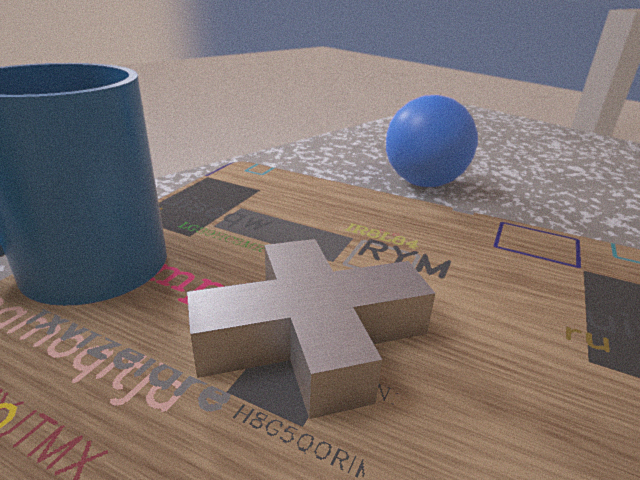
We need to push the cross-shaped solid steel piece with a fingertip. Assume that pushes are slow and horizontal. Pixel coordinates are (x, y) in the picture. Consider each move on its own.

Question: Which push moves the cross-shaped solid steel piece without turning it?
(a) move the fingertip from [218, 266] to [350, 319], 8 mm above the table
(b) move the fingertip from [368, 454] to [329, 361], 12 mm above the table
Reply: (b)
